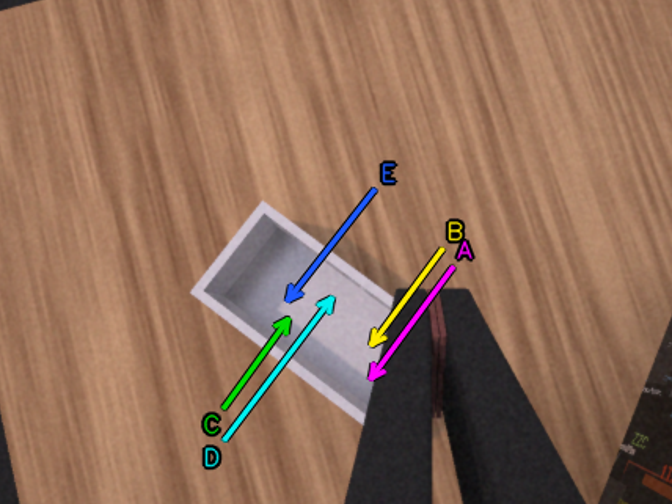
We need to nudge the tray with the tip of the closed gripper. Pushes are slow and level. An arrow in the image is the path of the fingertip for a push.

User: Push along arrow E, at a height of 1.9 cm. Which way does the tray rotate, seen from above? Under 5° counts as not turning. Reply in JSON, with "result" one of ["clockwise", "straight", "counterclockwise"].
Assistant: {"result": "counterclockwise"}
